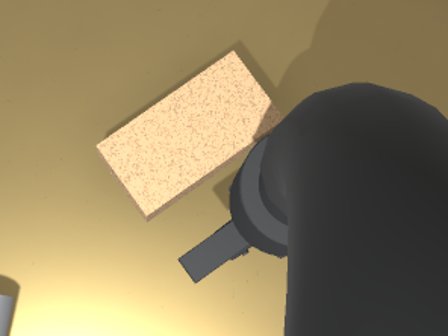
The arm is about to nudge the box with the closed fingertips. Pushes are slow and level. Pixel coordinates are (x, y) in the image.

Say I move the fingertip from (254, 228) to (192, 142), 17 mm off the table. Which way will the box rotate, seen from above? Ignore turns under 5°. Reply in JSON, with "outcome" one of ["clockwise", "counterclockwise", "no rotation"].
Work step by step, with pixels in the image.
In the image, it goes mostly up.
The center of mass is at (189, 138).
The push's line passes through the center of mass.
Pushing up, through the center of mass, slides it with almost no turn.
Answer: {"outcome": "no rotation"}
